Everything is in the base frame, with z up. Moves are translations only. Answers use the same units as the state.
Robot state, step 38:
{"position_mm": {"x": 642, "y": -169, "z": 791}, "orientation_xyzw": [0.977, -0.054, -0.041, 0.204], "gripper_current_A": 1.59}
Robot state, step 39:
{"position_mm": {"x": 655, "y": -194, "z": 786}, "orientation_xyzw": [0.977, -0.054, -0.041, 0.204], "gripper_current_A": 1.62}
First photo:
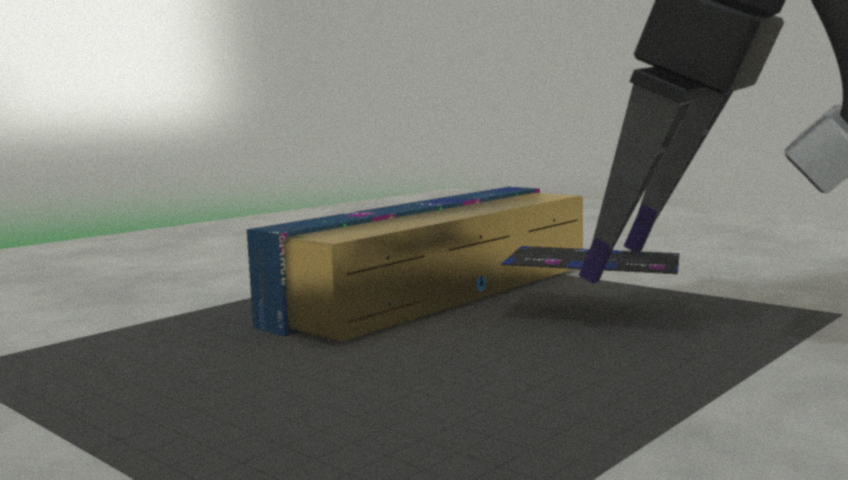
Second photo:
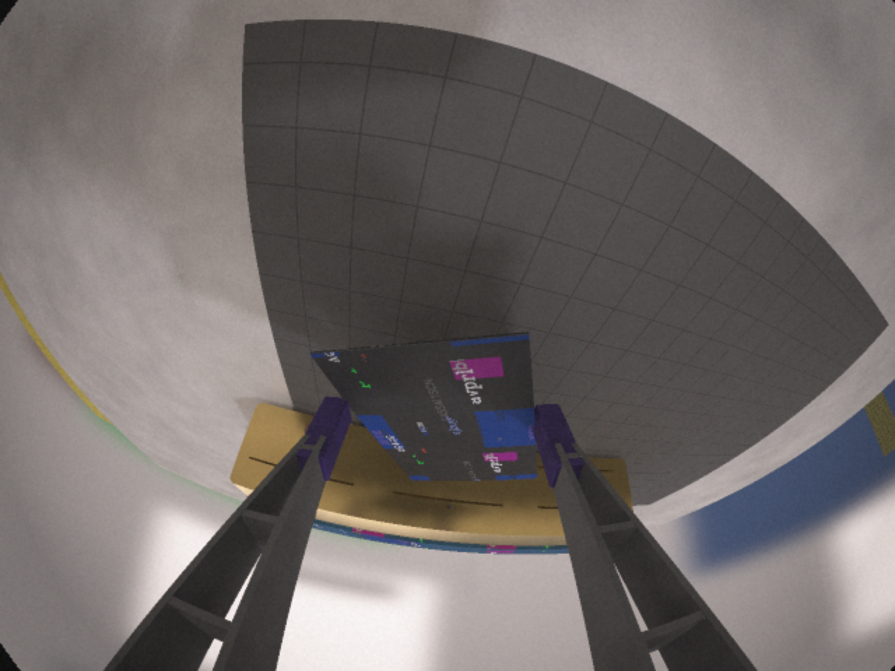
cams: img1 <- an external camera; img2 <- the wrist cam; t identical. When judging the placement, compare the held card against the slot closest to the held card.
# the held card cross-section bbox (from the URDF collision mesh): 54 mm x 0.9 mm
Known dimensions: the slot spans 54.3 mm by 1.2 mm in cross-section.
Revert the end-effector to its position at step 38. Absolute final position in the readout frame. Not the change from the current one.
{"x": 642, "y": -169, "z": 791}
